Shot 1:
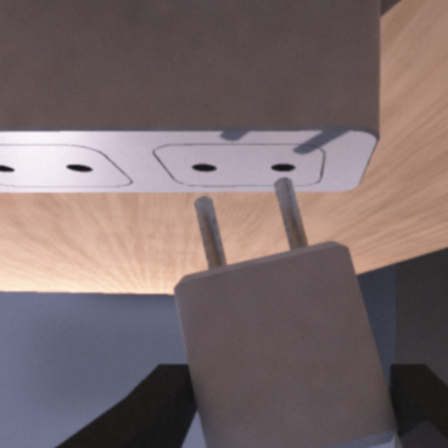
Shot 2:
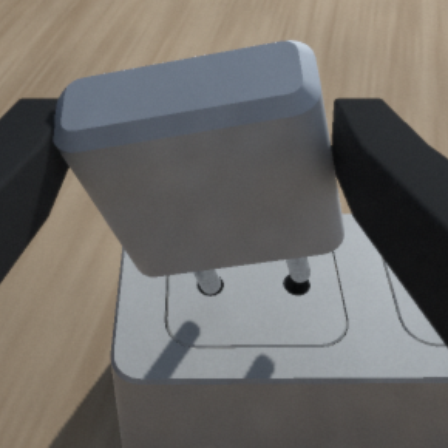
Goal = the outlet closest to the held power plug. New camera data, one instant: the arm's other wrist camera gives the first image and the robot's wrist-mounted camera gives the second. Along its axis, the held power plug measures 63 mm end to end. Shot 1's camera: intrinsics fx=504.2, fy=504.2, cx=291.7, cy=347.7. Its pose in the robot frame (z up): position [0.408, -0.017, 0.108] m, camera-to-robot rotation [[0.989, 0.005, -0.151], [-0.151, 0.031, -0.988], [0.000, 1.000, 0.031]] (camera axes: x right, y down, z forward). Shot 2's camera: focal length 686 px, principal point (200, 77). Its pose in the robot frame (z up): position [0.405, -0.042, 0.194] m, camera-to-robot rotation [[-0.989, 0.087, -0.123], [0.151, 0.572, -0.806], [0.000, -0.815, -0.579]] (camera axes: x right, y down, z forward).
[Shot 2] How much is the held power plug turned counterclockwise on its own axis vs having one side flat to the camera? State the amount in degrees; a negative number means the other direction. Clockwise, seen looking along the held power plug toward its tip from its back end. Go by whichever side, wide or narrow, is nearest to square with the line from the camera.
-15.8
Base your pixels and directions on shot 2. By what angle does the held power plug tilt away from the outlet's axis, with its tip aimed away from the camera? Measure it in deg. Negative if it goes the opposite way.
14.0
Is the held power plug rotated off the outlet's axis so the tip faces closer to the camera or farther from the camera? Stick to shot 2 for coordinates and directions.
Farther
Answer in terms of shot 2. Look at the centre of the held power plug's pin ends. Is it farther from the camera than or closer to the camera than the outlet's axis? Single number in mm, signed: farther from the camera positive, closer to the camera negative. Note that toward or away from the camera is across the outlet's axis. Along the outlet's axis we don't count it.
-3.7
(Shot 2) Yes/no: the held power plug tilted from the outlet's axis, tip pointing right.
Yes
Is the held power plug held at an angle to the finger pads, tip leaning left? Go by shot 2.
No
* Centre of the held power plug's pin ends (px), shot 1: (242, 190)
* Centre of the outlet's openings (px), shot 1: (243, 167)
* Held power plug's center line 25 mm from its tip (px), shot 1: (266, 290)
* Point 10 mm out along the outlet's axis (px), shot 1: (244, 209)
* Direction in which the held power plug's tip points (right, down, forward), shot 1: [-0.23, -0.96, 0.18]
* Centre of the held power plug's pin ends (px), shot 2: (255, 279)
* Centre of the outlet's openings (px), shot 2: (253, 284)
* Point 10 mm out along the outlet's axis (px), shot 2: (255, 254)
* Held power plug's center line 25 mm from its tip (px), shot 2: (231, 219)
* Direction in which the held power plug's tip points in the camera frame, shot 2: [0.23, 0.65, 0.72]
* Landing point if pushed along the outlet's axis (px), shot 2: (254, 298)
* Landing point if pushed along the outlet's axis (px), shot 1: (242, 162)
